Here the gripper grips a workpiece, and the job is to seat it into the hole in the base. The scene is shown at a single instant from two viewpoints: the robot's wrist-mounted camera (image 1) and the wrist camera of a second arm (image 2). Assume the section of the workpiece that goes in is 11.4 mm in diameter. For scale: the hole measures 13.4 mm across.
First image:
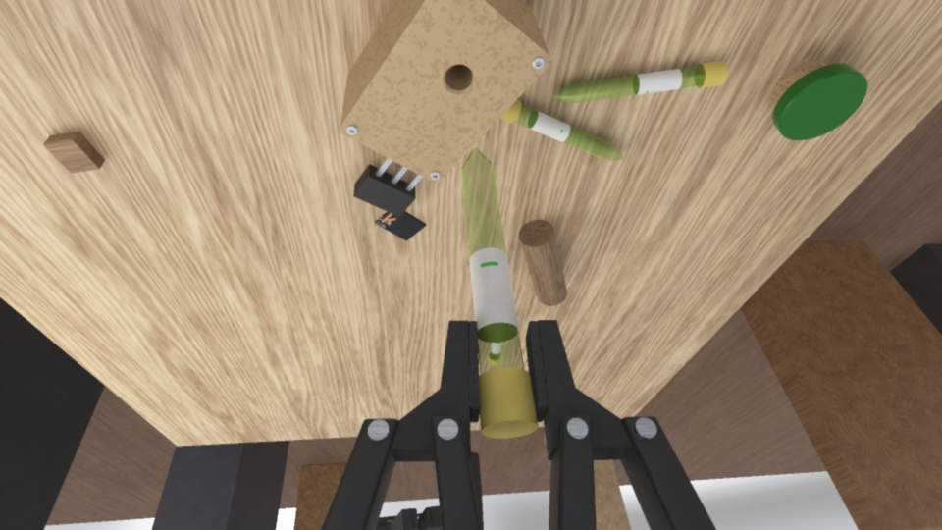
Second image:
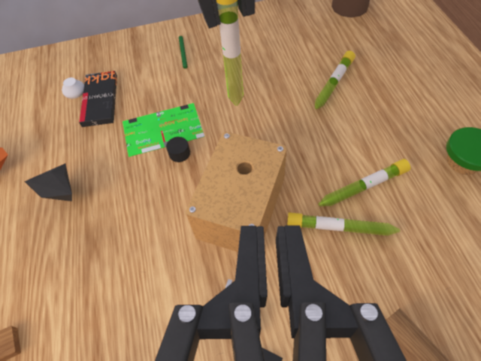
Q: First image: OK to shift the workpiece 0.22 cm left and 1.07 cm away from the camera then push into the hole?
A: Not yet. Swing the workpiece's tail end 2 deg towards the camera, pivoting on its tip. Then make that move, and push it straight in.
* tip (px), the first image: (475, 150)
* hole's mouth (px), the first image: (459, 79)
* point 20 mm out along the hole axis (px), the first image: (462, 103)
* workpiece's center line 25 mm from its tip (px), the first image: (481, 200)
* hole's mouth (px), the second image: (244, 167)
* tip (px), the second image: (236, 104)
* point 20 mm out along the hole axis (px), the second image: (243, 154)
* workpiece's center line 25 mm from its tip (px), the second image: (234, 80)
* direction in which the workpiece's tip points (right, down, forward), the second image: [0.05, 0.50, 0.86]
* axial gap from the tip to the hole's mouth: 6.84 cm
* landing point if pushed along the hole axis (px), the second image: (241, 158)
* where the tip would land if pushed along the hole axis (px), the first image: (460, 56)

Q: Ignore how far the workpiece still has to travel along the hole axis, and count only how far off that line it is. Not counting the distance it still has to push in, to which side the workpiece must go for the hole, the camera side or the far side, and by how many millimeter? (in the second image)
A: To the camera side, 10.7 mm.

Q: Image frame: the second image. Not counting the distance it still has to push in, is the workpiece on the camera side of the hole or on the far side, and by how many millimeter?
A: On the far side, 10.7 mm.

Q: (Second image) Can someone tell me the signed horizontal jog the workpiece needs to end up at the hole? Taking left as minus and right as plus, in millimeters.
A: +2.1 mm

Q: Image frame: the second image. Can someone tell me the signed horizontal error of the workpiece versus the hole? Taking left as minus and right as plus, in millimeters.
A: -2.1 mm
